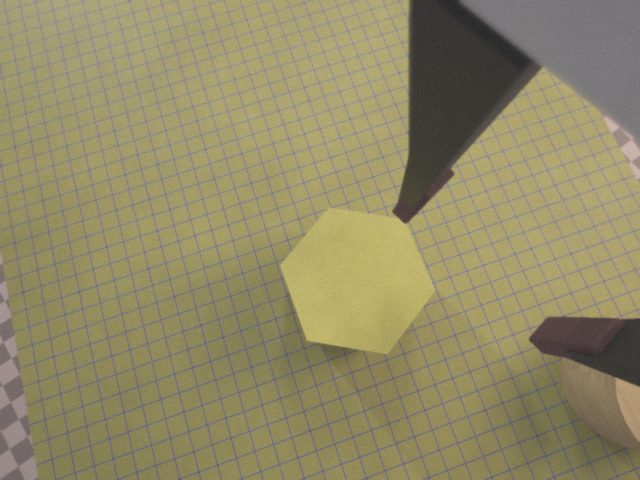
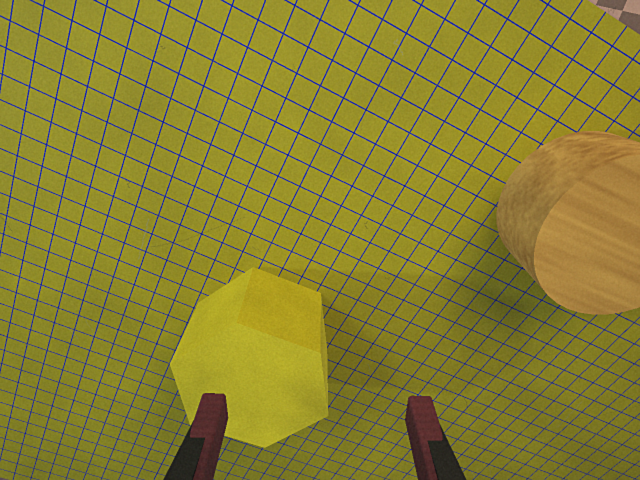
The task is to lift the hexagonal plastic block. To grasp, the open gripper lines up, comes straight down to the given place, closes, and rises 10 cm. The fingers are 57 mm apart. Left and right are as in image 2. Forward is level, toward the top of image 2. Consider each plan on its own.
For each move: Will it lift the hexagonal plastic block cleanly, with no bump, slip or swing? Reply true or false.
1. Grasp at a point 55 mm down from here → false
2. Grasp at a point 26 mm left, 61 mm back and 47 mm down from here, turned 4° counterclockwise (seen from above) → false
